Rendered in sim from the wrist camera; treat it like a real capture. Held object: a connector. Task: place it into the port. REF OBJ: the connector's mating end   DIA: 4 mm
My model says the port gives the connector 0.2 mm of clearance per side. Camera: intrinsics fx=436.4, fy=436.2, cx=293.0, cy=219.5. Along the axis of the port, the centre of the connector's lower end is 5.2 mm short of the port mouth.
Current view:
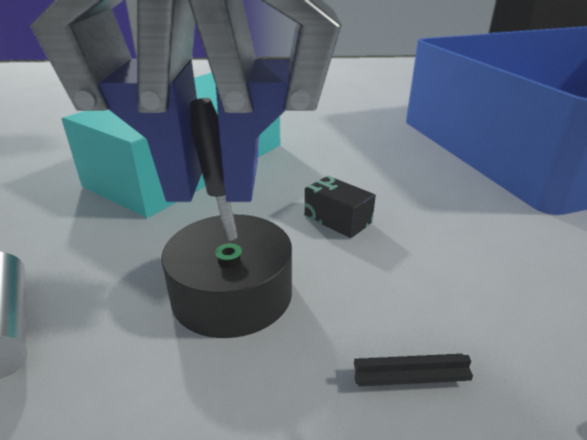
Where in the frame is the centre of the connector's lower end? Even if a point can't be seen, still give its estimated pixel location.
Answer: [231, 238]
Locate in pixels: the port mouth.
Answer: [228, 251]
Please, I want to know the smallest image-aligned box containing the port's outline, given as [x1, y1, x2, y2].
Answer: [221, 247, 235, 255]
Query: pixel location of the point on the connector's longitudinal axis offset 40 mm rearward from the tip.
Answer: [204, 119]
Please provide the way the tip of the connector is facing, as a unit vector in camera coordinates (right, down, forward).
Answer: [0.11, 0.83, 0.54]
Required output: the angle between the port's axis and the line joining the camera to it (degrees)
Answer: 53°
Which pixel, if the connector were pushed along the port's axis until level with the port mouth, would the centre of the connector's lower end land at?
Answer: [233, 251]
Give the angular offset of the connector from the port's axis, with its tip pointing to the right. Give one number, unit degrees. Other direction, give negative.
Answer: 6
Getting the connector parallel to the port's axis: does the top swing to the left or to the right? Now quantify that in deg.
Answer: right, 6°
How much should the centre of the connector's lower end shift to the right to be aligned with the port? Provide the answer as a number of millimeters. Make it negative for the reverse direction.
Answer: -2
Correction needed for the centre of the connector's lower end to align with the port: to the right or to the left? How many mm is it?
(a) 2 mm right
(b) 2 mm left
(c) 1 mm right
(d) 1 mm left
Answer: b
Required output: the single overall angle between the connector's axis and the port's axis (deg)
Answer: 6°
